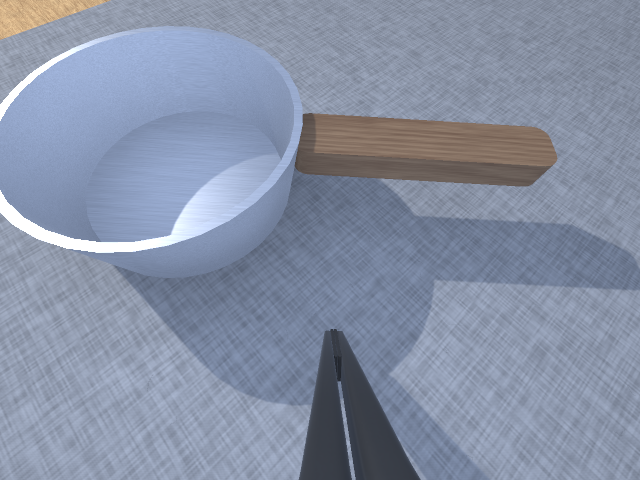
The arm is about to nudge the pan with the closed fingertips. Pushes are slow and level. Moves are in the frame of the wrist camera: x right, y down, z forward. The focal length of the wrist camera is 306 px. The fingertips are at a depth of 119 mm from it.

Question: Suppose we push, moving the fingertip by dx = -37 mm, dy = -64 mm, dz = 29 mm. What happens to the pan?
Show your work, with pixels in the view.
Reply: The push goes from (333, 340) to (254, 189).
In the view, it goes mostly up.
The center of mass is at (196, 163). Projected to the push's height, it's at (199, 169).
The push's line passes right of the center of mass.
Pushing up, right of the center of mass, turns it counterclockwise.
Answer: It slides, and turns counterclockwise by about 10° (seen from above).

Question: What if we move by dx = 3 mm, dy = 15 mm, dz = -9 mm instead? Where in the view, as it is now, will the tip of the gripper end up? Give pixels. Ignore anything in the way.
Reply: (342, 389)

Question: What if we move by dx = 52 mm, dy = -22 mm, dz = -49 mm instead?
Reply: (567, 314)

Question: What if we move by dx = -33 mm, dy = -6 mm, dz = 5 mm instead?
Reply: (250, 320)

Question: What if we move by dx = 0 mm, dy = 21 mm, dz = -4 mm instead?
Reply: (333, 399)
